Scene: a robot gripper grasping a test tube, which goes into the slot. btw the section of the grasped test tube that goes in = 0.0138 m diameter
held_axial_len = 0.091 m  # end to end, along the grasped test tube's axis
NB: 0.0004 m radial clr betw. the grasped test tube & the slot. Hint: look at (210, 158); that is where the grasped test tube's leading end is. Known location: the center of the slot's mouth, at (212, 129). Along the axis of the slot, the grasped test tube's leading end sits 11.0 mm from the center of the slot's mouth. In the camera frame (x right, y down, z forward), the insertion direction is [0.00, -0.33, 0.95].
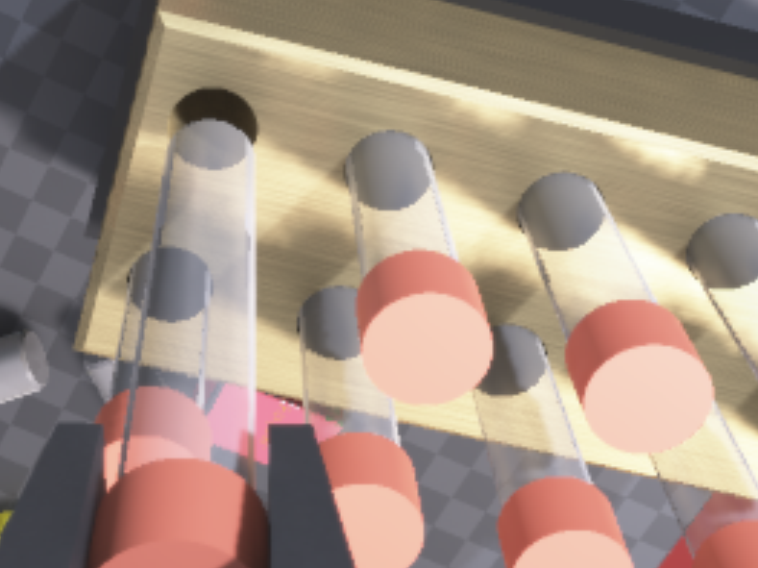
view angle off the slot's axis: 25 degrees
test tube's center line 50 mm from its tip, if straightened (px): (195, 345)
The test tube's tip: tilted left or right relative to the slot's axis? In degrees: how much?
0 degrees
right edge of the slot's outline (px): (257, 132)
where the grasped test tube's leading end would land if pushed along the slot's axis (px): (212, 128)
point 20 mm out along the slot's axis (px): (208, 186)
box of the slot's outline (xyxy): [167, 87, 257, 169]
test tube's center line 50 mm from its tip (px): (196, 345)
